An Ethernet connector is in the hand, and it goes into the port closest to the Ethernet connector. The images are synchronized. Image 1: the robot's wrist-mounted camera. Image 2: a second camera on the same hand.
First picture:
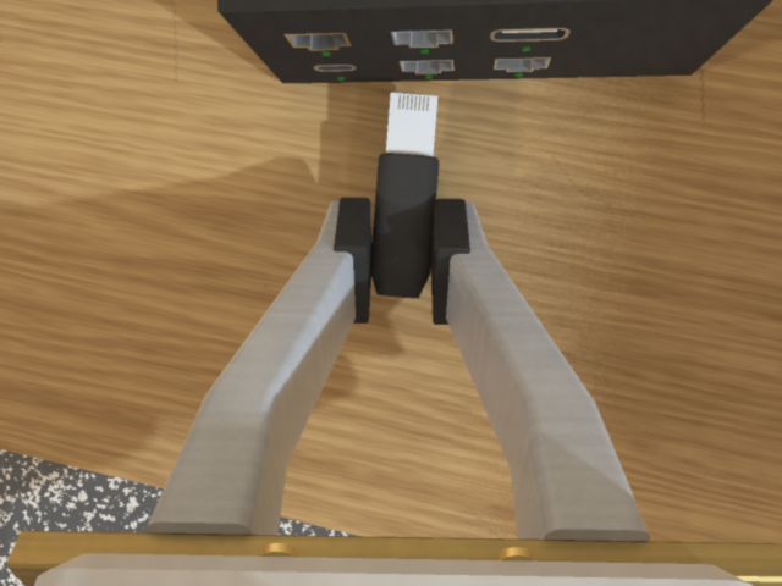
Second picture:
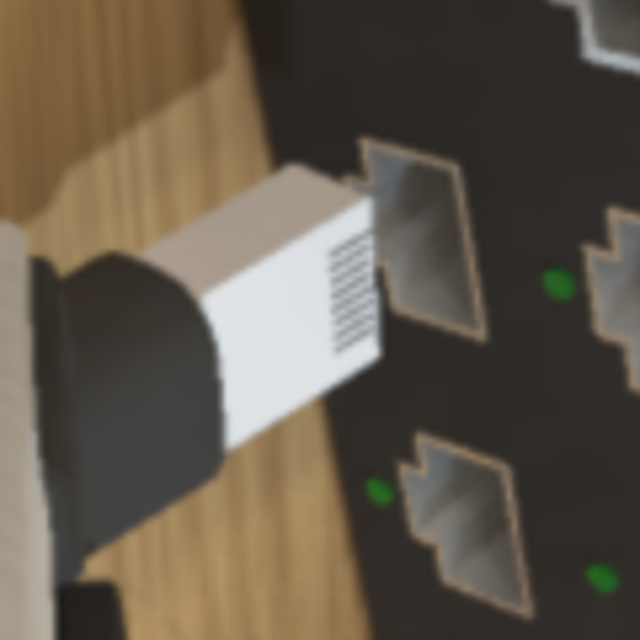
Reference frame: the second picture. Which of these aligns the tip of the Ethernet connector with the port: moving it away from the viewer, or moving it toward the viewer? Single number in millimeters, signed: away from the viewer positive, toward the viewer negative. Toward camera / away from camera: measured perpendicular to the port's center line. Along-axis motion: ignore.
2.2
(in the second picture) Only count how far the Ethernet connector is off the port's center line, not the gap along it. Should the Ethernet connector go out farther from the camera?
Yes
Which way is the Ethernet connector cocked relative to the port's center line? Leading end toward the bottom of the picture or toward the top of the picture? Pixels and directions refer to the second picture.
down
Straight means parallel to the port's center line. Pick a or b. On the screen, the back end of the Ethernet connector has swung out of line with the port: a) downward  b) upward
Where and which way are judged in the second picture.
b
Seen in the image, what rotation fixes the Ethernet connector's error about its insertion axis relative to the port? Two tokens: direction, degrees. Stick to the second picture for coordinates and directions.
anticlockwise 5
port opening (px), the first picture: (427, 65)
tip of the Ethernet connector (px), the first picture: (414, 96)
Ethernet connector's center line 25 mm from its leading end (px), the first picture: (405, 196)
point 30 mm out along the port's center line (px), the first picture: (426, 186)
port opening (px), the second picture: (424, 239)
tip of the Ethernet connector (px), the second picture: (338, 259)
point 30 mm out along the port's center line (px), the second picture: (97, 488)
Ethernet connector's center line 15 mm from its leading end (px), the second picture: (163, 364)
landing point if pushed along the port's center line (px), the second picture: (419, 198)
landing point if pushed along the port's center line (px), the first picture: (414, 65)
